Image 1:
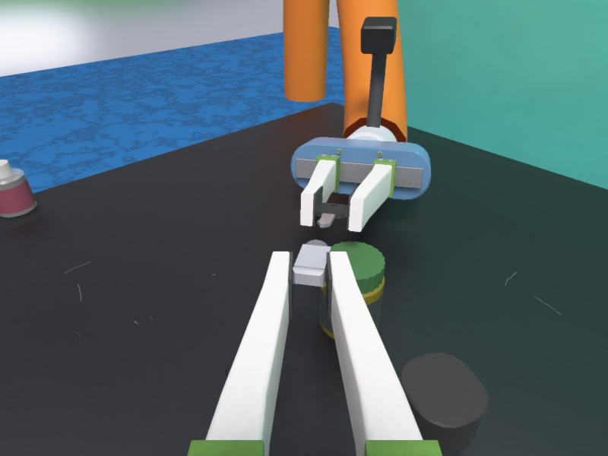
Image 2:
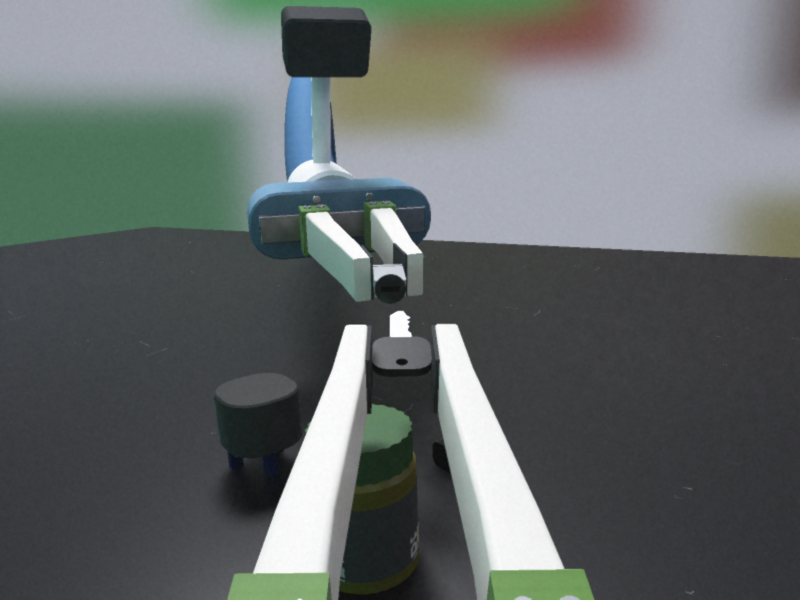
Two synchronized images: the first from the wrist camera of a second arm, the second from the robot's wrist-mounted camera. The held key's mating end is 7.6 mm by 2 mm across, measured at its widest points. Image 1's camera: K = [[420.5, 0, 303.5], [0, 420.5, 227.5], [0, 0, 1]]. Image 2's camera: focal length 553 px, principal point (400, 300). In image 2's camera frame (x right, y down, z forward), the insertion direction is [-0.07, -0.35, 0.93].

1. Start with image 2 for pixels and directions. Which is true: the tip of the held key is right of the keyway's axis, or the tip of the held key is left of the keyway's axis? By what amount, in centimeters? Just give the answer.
0.2 cm right
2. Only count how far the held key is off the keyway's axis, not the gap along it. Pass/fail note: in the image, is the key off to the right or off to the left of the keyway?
Off to the right
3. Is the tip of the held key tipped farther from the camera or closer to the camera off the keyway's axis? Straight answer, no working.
closer
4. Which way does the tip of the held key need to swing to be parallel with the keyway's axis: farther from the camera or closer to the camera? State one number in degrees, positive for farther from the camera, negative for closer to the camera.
6
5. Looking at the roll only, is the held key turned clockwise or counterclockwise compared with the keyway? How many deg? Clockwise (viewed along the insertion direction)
0°
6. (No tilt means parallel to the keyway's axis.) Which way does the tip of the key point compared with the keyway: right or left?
Right
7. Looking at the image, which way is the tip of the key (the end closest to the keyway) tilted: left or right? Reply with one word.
right
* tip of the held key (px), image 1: (321, 225)
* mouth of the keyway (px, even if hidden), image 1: (316, 252)
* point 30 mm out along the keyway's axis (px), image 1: (326, 224)
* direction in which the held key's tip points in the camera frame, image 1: [-0.25, 0.33, -0.91]
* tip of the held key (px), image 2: (400, 314)
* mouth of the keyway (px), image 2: (390, 289)
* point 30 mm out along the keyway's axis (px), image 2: (394, 315)
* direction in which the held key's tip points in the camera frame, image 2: [-0.01, -0.47, 0.88]
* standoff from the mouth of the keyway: 2.9 cm
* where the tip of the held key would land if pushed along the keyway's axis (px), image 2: (395, 289)
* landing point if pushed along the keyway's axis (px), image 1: (312, 251)
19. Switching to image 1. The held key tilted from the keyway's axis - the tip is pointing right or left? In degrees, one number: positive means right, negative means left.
-5
